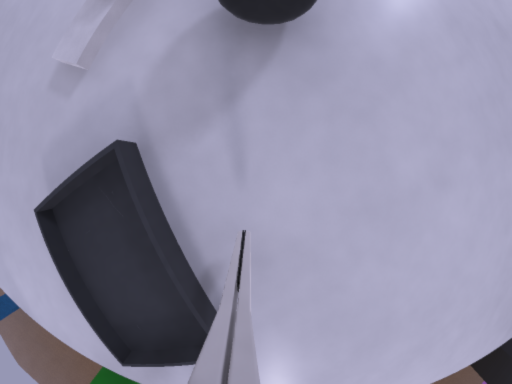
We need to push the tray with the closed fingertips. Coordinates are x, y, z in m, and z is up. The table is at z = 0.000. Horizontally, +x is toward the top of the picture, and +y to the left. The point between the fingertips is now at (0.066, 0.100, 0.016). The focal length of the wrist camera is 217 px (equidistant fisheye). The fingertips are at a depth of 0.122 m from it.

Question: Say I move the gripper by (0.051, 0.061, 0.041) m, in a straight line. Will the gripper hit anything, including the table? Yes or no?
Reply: No

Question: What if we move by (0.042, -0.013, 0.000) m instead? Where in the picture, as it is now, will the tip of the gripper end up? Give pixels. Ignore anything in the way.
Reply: (268, 161)

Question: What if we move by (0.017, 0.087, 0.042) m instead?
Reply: (69, 215)
